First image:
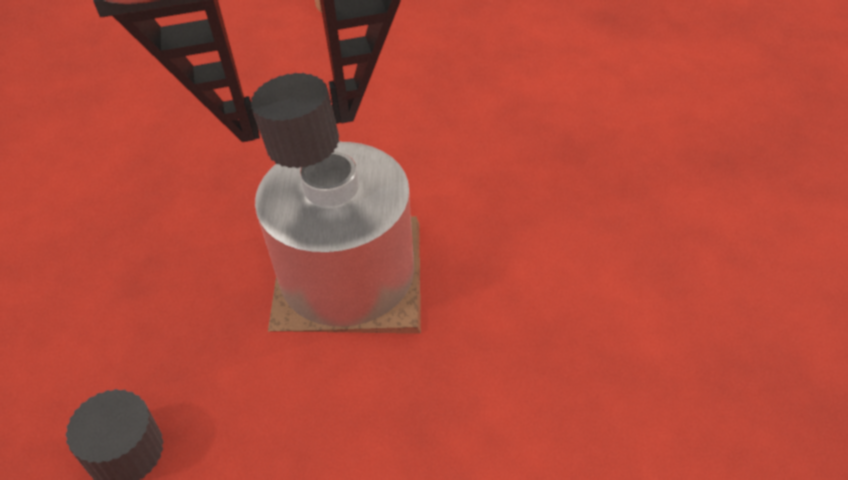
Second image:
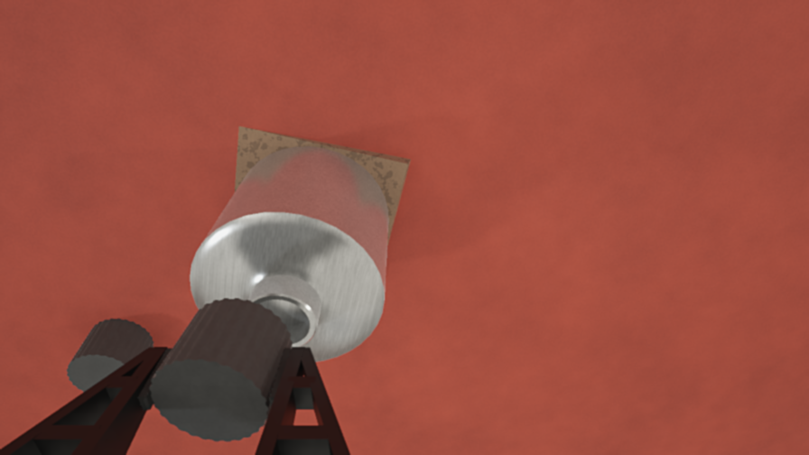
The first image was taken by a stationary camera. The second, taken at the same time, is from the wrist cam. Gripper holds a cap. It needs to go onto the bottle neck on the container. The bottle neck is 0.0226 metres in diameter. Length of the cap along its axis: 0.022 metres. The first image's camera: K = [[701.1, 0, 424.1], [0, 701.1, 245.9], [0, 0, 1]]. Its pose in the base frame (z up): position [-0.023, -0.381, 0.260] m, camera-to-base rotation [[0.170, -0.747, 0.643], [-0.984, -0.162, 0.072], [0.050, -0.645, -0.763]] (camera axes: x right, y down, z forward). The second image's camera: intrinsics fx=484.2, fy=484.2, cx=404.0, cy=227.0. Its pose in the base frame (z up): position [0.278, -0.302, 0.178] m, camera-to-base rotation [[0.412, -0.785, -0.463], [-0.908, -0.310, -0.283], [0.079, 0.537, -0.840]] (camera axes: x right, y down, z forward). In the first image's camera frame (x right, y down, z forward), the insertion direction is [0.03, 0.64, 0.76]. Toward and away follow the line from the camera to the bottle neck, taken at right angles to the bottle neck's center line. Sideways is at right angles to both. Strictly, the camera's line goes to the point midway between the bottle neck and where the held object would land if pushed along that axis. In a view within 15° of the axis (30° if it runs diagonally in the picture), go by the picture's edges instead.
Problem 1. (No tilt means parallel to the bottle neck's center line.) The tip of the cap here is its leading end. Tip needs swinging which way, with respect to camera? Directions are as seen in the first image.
Away from the camera.

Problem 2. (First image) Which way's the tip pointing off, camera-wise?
Toward the camera.

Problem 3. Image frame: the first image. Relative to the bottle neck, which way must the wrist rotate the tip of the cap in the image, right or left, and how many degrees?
Left, 3 degrees

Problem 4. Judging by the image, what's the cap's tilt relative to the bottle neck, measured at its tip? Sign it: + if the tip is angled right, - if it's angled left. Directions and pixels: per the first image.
3°

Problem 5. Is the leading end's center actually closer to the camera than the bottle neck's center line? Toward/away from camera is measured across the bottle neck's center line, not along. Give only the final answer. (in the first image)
No

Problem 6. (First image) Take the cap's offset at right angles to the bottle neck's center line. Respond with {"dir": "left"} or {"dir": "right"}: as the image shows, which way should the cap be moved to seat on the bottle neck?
{"dir": "right"}

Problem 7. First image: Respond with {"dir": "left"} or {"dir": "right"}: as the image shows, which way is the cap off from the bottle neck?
{"dir": "left"}
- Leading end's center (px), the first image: (303, 143)
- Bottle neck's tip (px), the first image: (328, 169)
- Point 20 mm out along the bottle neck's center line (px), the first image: (320, 130)
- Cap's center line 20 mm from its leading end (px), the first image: (290, 101)
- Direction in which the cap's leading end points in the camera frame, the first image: [0.10, 0.66, 0.75]
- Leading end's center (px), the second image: (242, 338)
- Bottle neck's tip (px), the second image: (279, 323)
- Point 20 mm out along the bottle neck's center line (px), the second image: (263, 374)
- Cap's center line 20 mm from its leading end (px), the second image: (213, 394)
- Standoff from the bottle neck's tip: 11.4 mm
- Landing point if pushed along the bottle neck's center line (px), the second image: (253, 311)
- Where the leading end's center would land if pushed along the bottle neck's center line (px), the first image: (307, 165)
